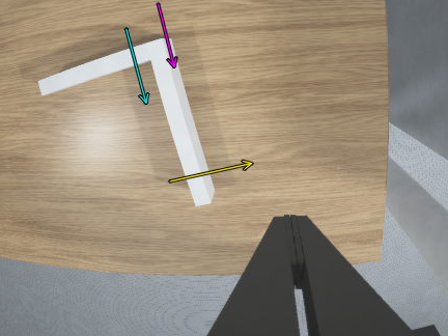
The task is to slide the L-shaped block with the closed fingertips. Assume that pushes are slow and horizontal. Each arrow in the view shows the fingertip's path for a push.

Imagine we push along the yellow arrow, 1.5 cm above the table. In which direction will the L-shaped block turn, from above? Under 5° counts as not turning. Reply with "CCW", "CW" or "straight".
CCW
